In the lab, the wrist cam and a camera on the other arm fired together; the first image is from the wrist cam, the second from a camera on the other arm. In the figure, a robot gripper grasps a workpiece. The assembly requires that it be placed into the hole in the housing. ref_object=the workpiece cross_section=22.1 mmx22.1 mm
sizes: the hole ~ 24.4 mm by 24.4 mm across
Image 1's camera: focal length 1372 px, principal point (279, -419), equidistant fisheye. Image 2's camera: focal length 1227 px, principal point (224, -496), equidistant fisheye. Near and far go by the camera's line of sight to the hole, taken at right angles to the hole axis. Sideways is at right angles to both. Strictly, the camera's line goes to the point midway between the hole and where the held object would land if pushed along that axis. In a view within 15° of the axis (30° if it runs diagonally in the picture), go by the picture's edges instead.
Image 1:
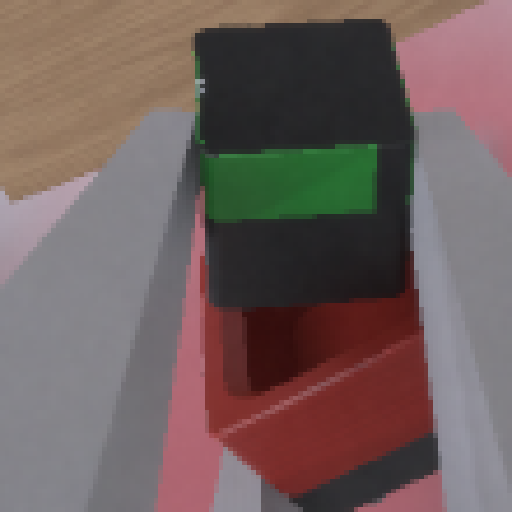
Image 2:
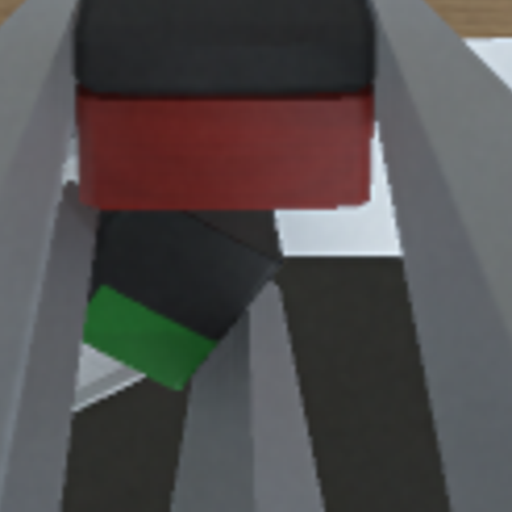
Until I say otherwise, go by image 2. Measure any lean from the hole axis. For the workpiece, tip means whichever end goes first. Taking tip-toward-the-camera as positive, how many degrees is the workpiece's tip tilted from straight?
-6 degrees
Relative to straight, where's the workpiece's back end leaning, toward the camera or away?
It's leaning toward the camera.
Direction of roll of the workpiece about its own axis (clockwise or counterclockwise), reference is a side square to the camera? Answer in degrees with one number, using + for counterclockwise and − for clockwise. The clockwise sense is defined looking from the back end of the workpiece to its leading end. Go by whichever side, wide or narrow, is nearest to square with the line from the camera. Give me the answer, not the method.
-16
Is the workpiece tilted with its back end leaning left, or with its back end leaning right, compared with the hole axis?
Left
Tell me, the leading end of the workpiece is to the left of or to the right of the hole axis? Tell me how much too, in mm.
Left, 2 mm
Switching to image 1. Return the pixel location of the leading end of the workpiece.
(299, 237)
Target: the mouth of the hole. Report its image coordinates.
(318, 278)
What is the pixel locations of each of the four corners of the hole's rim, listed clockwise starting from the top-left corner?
(230, 258), (390, 169), (421, 298), (239, 392)
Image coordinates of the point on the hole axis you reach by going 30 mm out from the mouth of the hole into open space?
(167, 120)
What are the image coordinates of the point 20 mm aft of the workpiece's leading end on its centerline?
(300, 111)
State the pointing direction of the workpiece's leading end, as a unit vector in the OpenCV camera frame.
[0.01, 0.95, 0.32]
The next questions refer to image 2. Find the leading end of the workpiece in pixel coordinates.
(209, 190)
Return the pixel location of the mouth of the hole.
(224, 145)
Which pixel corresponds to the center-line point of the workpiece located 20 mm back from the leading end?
(128, 296)
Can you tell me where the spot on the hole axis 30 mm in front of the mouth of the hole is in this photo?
(224, 326)
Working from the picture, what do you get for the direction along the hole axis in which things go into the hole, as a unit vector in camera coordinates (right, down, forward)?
[0.00, -1.00, 0.03]
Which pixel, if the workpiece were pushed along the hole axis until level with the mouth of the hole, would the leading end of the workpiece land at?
(209, 145)
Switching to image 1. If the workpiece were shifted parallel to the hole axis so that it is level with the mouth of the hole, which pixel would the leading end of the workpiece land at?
(332, 270)
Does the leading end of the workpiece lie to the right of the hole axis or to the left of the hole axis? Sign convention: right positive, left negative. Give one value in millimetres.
+2
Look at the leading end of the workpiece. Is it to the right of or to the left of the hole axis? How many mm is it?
Right, 2 mm
